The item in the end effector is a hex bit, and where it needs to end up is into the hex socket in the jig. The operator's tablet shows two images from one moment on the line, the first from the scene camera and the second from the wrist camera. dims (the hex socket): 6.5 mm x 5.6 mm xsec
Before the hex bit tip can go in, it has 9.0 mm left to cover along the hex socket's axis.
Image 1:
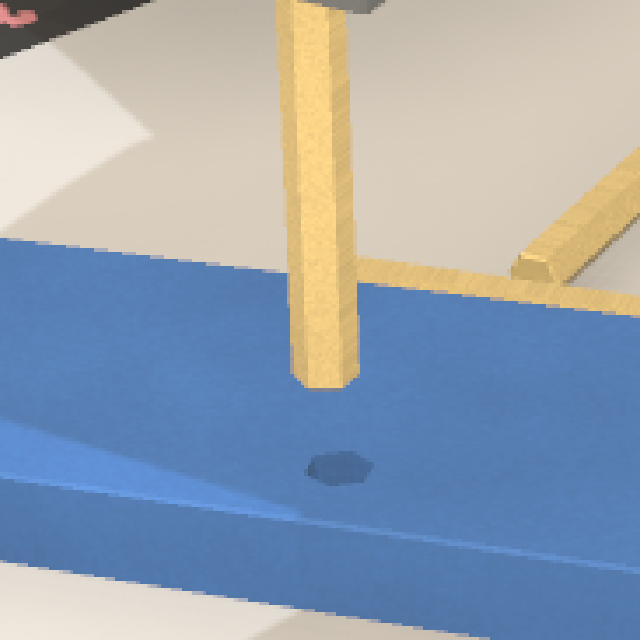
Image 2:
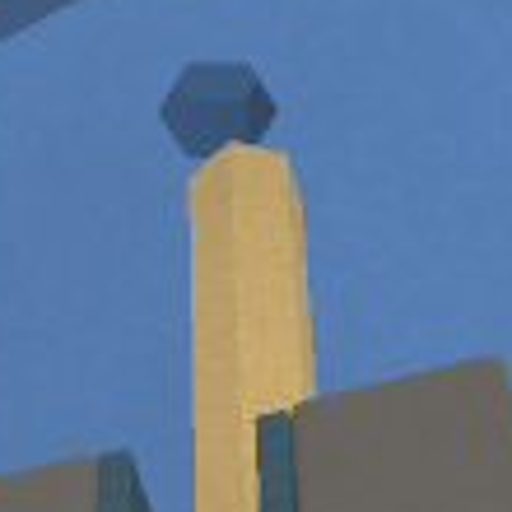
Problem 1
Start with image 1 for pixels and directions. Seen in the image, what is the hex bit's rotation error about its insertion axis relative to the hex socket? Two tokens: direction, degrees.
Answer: clockwise 14.1

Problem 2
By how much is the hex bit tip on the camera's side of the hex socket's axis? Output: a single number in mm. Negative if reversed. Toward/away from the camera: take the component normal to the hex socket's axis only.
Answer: -0.9
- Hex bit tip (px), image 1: [326, 377]
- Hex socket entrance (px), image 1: [339, 468]
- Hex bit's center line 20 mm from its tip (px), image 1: [318, 179]
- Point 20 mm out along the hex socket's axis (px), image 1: [331, 274]
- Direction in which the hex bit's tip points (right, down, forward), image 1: [0.09, 0.89, 0.44]
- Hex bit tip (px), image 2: [245, 187]
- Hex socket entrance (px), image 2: [218, 111]
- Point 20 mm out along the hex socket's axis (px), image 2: [224, 291]
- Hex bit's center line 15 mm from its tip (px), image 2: [252, 330]
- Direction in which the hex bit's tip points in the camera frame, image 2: [-0.02, -0.50, 0.87]
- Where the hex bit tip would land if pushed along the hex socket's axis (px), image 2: [241, 110]
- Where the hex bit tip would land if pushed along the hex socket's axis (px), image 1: [329, 463]
